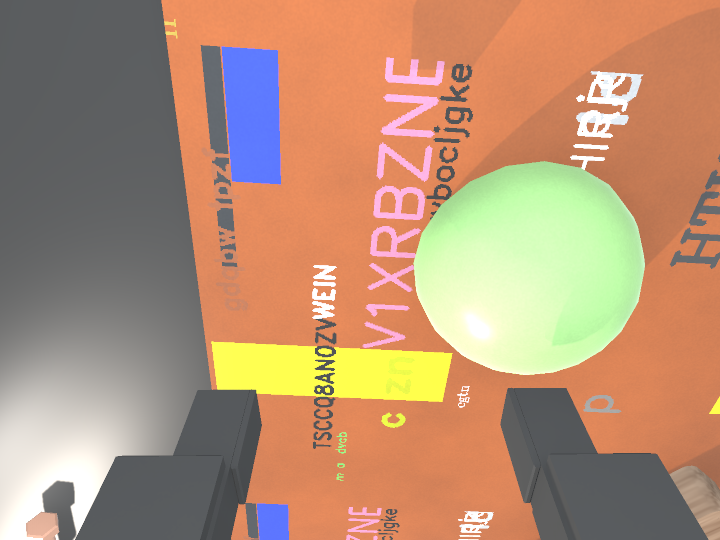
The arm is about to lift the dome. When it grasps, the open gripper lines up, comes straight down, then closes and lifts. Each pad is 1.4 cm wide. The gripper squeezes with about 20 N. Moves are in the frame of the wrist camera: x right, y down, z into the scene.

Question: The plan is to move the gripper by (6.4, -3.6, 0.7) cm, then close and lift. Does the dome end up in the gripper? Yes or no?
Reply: No

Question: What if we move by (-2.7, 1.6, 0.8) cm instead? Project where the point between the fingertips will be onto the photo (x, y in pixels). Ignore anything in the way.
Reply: (287, 455)

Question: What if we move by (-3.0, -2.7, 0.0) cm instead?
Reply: (270, 308)

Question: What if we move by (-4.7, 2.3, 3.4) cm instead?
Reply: (239, 446)

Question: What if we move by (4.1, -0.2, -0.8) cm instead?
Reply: (541, 408)
